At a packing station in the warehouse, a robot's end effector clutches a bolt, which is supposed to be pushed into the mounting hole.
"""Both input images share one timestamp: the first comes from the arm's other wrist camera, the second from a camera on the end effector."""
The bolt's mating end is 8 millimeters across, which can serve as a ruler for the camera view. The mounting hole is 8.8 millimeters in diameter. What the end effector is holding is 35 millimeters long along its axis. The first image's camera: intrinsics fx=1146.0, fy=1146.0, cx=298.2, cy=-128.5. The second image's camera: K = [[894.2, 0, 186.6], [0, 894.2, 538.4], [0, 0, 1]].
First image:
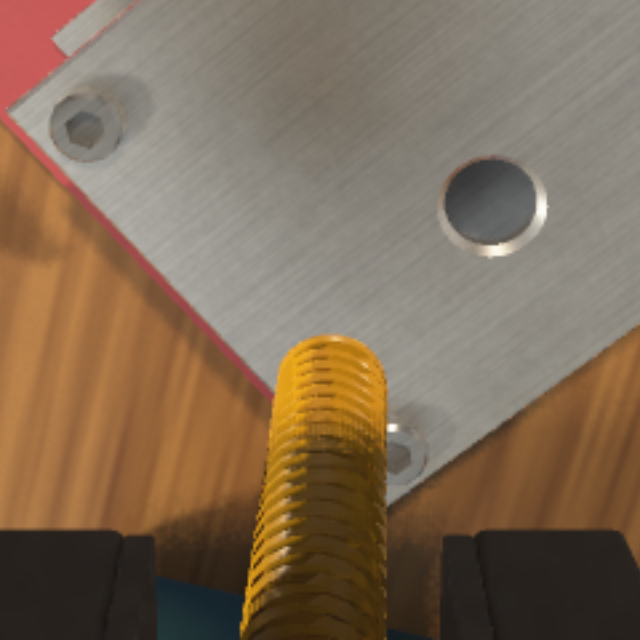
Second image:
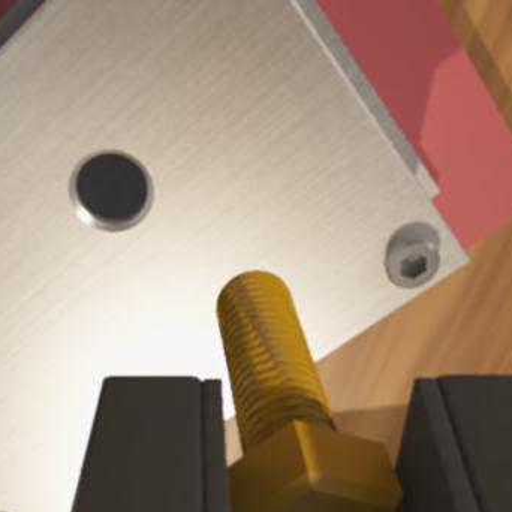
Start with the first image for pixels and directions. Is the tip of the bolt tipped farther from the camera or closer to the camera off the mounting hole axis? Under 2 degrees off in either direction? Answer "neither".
neither
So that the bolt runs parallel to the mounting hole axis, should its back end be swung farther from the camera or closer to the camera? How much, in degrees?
Closer, 0.9 degrees
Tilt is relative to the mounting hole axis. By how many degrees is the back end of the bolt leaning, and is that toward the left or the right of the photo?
4.8°, toward the left.
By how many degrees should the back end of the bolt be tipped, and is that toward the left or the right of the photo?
4.8°, toward the right.
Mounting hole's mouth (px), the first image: [492, 206]
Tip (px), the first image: [332, 379]
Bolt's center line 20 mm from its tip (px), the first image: [314, 622]
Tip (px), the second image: [253, 304]
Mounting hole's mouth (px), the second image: [111, 192]
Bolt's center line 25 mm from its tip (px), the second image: [294, 463]
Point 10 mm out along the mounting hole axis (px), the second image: [106, 232]
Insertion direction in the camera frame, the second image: [0.00, -0.72, 0.70]
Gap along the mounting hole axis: 25.2 mm
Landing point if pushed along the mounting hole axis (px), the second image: [242, 190]
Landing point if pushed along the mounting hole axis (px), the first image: [324, 208]
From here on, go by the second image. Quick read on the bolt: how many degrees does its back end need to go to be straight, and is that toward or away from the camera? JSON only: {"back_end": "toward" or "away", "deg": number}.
{"back_end": "away", "deg": 2.0}
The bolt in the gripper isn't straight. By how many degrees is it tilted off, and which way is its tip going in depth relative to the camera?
2.0°, tip away from the camera
